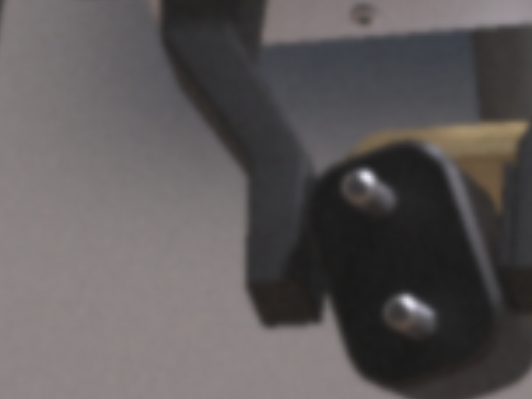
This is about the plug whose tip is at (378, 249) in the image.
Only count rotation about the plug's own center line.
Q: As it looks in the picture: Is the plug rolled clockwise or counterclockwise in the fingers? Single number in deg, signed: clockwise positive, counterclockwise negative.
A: -17

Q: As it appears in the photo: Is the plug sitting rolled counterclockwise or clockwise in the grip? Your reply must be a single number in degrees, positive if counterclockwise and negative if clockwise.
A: 17
